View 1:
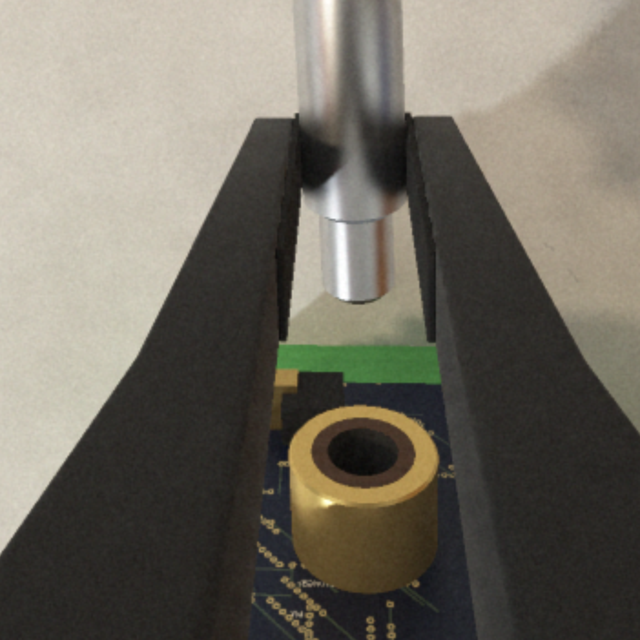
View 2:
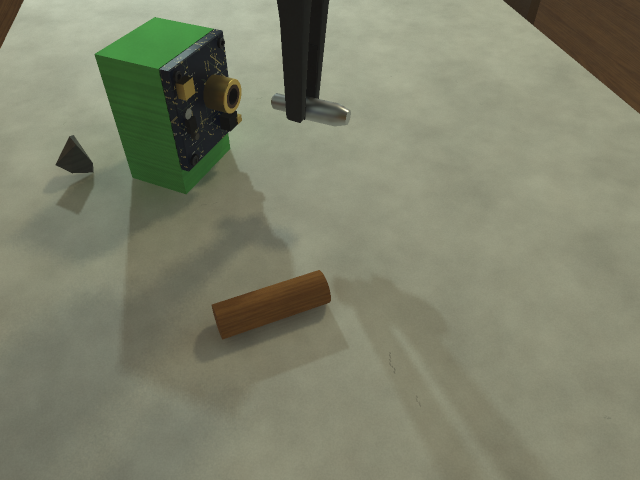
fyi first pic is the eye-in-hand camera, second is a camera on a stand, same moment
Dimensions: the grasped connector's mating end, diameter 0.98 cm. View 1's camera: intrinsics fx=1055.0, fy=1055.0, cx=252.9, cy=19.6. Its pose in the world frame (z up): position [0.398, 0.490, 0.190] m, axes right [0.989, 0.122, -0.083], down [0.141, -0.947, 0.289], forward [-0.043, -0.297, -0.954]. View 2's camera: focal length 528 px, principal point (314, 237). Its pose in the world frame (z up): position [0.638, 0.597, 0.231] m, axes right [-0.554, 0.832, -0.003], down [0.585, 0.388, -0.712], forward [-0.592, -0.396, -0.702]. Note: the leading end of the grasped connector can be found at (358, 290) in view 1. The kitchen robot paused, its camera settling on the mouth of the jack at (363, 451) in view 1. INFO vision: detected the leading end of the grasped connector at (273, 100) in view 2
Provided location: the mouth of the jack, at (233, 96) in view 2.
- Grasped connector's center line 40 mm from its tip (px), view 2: (334, 114)
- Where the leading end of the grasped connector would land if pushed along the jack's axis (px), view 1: (361, 468)
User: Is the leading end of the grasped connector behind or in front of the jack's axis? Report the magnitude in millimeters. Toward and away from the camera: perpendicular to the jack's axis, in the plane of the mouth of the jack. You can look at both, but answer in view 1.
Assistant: In front, 3.7 mm
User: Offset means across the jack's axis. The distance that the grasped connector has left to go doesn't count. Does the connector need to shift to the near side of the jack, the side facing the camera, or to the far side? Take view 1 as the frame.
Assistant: far
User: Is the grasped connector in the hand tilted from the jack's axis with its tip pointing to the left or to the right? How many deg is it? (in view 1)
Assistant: Right, 1 degree
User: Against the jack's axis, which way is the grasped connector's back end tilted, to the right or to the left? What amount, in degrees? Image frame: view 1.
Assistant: Left, 1 degree
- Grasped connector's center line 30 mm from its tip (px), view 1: (350, 82)
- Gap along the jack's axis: 28.9 mm
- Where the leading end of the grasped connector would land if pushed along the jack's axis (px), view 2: (232, 91)
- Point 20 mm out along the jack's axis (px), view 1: (360, 332)
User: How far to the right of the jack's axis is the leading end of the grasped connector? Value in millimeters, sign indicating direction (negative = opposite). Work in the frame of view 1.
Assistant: -0.2
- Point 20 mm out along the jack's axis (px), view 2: (260, 103)
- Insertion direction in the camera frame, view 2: [-0.91, -0.28, 0.29]
